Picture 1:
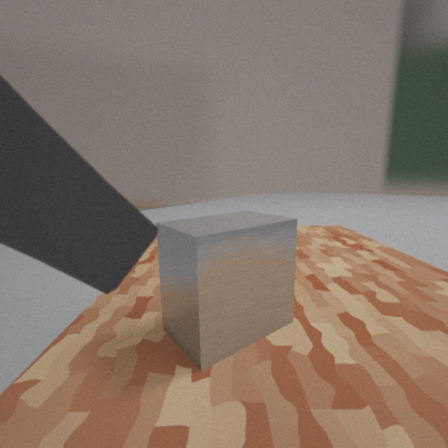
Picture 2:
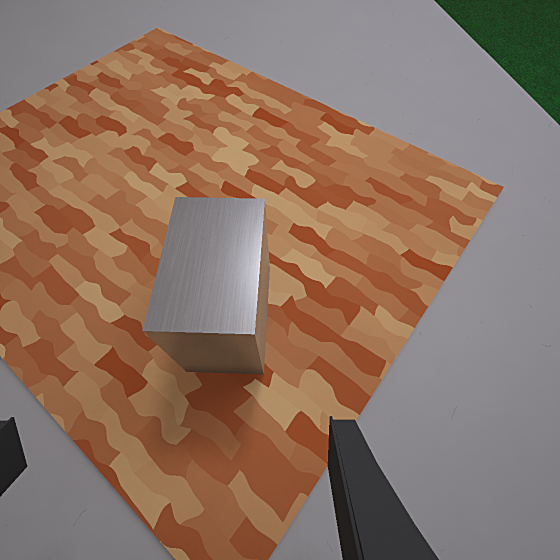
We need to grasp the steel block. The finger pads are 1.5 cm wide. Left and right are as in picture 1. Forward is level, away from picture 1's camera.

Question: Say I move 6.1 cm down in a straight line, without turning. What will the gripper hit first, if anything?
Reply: The table
